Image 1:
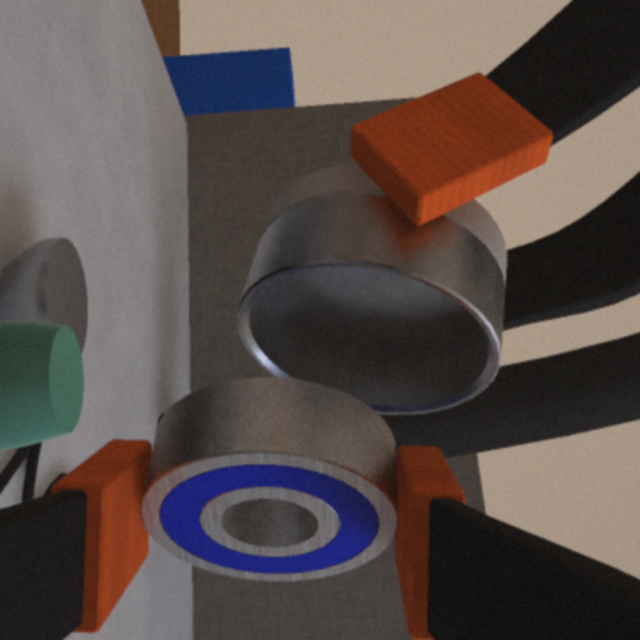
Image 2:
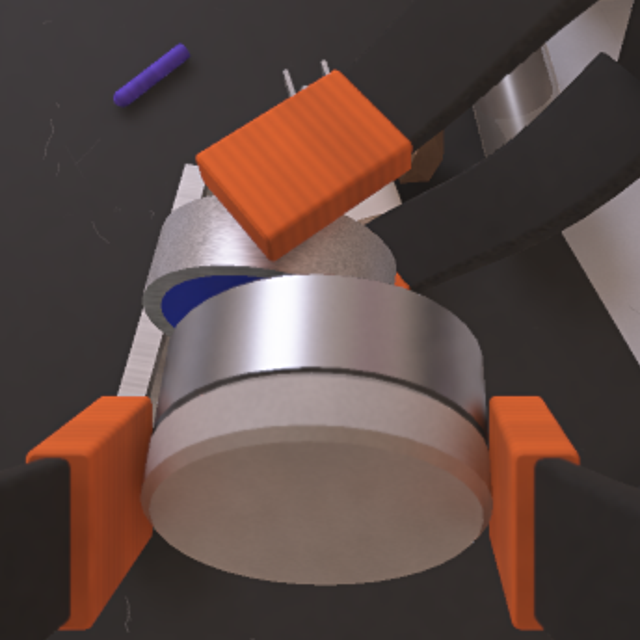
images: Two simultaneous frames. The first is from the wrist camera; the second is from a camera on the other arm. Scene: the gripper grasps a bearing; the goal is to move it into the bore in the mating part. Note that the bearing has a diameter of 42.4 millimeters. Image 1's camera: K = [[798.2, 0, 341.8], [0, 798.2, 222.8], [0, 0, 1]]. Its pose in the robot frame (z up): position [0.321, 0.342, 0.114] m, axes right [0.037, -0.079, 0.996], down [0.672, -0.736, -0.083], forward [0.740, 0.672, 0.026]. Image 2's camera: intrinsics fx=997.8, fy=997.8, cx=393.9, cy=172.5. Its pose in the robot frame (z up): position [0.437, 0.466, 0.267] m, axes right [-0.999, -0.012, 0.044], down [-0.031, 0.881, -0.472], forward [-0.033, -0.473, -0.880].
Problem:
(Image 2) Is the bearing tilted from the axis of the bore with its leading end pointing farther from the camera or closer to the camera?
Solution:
farther
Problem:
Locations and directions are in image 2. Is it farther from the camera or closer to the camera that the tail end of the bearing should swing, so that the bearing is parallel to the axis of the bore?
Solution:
farther
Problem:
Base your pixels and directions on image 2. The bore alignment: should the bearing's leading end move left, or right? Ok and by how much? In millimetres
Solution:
10 mm right
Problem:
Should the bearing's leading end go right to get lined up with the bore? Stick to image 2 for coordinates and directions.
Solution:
yes
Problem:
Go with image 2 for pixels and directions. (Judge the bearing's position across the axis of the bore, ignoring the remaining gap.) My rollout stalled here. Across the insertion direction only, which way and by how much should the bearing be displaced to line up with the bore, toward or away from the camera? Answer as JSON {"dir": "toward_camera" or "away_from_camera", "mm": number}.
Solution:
{"dir": "toward_camera", "mm": 14}
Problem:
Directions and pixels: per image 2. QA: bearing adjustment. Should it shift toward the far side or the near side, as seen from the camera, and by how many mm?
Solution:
Near side, 14 mm
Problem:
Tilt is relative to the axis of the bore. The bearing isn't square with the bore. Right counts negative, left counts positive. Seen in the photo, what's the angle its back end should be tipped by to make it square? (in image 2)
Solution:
5.5°
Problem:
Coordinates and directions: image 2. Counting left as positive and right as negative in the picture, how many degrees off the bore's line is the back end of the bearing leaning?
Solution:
-5.5°
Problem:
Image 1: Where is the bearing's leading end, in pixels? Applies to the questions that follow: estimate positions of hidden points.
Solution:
(275, 451)
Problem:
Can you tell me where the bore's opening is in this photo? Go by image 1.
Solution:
(365, 347)
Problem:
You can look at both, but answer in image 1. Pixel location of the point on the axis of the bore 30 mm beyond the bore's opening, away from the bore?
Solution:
(334, 510)
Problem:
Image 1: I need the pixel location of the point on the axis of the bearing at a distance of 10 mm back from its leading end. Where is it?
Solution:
(271, 503)
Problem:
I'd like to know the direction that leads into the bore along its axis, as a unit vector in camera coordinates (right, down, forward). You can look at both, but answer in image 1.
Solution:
[0.18, -0.73, 0.66]
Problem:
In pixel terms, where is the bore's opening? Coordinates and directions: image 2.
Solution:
(325, 367)
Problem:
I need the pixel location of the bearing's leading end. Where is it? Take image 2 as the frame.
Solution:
(265, 325)
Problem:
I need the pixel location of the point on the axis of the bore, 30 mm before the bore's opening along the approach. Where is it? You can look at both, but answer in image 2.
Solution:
(334, 217)
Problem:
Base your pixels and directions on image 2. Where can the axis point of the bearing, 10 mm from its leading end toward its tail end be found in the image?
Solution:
(275, 273)
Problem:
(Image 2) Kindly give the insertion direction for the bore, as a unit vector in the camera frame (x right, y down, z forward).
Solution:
[0.00, 0.73, -0.68]
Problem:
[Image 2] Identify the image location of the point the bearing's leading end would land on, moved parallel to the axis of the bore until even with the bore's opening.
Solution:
(256, 411)
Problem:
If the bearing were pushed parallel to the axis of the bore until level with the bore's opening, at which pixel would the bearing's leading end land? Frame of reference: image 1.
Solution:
(296, 370)
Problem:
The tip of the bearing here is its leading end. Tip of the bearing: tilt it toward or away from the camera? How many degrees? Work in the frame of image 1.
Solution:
Toward, 7.8°
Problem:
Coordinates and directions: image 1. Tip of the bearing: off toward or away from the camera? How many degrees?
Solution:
Away, 7.8°
